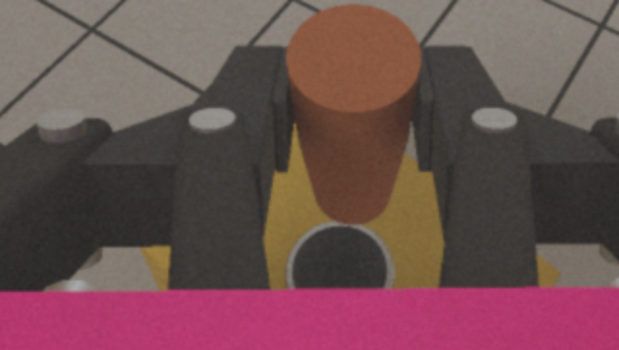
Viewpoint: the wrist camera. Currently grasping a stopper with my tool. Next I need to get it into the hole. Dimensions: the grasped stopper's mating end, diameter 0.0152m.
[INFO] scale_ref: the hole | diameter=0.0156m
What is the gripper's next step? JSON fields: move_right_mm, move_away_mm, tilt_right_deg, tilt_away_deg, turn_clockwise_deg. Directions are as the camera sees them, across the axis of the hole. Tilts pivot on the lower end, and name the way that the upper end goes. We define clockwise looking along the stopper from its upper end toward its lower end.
{"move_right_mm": -2.2, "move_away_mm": -5.4, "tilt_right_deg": 0, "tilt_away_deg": 0, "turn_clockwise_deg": 0}
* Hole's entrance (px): (339,269)
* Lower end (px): (352,189)
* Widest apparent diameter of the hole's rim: 96 px
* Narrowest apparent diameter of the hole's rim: 91 px
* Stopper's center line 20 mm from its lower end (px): (353,118)
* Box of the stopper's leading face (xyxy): [314, 155, 391, 225]
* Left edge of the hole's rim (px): (291,270)
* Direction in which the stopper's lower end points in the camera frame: [-0.03, 0.62, 0.79]
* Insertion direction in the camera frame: [-0.03, 0.62, 0.79]
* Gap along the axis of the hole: 18 mm
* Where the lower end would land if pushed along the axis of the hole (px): (352,238)
